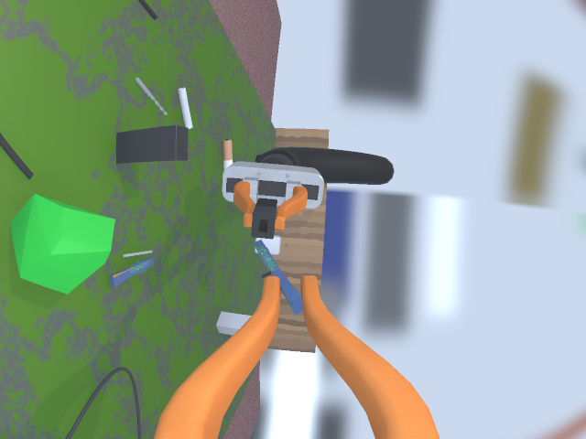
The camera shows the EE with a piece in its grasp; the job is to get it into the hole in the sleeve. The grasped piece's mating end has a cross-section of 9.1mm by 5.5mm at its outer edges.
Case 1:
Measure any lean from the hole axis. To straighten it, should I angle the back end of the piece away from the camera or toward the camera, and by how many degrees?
Away from the camera, 6.1 degrees
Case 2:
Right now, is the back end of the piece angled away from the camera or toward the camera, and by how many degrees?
Toward the camera, 6.1 degrees
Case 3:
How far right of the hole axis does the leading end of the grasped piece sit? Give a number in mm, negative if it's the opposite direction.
0.7
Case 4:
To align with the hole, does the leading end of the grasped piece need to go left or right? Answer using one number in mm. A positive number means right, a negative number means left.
-0.7
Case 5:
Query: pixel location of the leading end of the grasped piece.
[259, 246]
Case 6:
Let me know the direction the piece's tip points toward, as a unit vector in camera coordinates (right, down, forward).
[-0.39, -0.31, 0.87]
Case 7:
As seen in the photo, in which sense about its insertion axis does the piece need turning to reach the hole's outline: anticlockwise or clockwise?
clockwise
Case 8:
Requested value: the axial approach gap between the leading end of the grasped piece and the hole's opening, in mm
30.2 mm
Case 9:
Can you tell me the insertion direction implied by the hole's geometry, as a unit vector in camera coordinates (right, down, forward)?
[-0.04, -0.34, 0.94]
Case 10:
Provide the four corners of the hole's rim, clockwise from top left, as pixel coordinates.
[259, 219], [267, 220], [267, 232], [258, 231]
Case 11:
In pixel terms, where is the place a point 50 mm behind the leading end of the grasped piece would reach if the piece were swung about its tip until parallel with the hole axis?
[249, 291]
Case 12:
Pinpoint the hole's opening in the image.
[263, 226]
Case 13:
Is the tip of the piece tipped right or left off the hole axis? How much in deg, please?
Left, 19.8°
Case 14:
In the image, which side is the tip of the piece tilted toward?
Left
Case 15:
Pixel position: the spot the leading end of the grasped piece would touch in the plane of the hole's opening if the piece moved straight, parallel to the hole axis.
[263, 228]
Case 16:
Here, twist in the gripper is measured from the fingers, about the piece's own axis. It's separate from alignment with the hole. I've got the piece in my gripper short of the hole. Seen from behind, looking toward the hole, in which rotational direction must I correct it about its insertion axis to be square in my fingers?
Clockwise
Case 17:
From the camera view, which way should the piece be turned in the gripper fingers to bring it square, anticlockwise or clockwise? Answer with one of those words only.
clockwise
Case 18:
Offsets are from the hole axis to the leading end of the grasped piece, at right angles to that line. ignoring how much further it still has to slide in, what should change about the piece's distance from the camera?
make it closer
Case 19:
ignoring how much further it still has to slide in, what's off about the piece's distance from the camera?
it's too far
